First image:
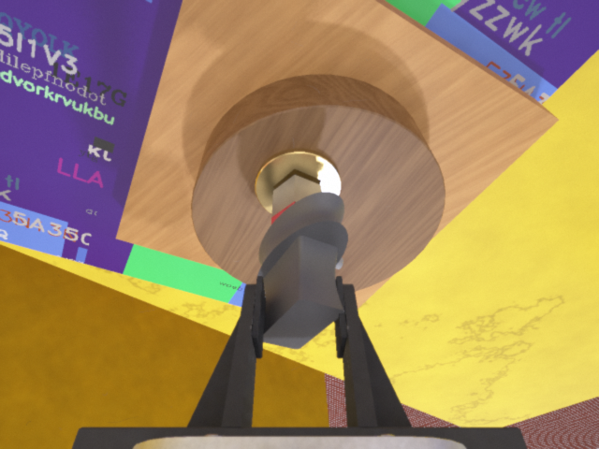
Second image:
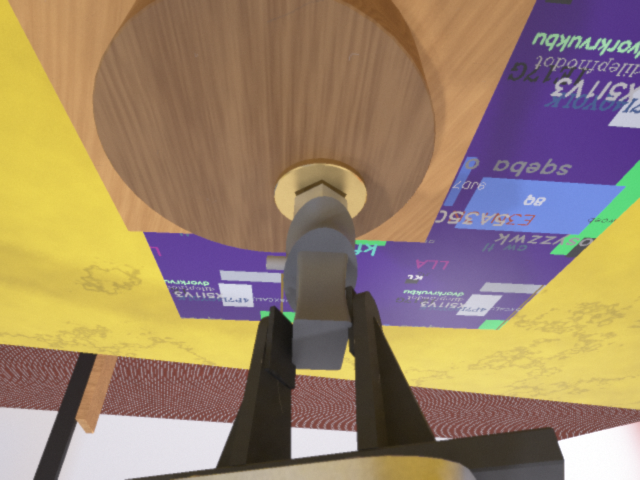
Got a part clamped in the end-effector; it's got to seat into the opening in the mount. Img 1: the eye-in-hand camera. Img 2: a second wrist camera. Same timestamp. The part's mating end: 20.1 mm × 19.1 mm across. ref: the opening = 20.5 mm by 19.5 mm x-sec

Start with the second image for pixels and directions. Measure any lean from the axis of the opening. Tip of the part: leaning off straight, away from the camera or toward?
Away
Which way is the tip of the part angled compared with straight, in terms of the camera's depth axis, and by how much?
Away from the camera, 5.3°
